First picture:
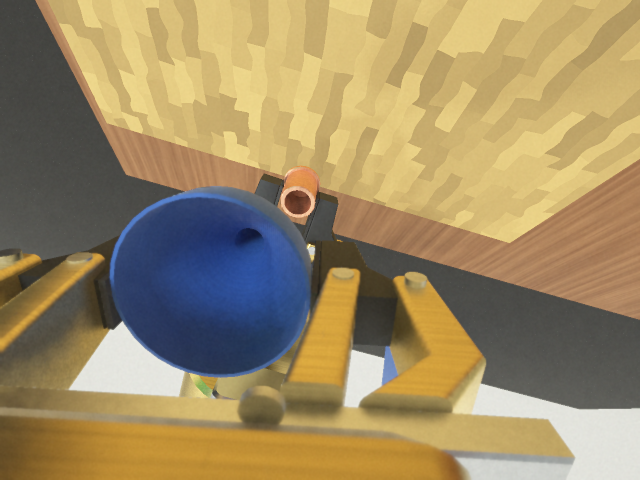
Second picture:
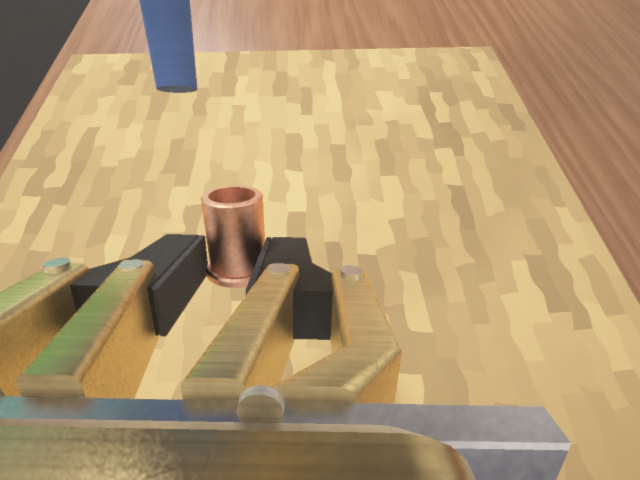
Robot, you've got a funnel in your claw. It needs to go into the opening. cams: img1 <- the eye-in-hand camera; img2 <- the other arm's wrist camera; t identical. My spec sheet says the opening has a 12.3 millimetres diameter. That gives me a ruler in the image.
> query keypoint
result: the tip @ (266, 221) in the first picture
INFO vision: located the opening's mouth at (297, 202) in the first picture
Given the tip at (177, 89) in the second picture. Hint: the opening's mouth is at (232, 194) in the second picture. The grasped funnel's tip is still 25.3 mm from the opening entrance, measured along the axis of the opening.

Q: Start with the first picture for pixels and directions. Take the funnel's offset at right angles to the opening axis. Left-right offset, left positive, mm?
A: 10 mm
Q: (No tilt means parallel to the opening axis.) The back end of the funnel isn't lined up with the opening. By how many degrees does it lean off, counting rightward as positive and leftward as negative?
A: -4°
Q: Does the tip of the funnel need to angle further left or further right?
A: Further left
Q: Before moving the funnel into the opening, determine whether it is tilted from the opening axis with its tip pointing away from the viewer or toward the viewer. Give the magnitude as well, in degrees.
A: Away, 14°
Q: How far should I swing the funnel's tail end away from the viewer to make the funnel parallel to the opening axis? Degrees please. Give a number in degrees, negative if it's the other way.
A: +14
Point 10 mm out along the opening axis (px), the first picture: (295, 212)
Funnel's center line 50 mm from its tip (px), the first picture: (229, 268)
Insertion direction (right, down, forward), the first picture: [0.04, -0.52, 0.85]
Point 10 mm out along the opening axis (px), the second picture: (228, 157)
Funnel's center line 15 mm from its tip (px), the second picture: (167, 16)
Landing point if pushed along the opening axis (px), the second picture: (193, 193)
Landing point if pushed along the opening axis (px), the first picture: (275, 194)
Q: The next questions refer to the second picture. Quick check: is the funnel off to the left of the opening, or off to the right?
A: It's off to the left.
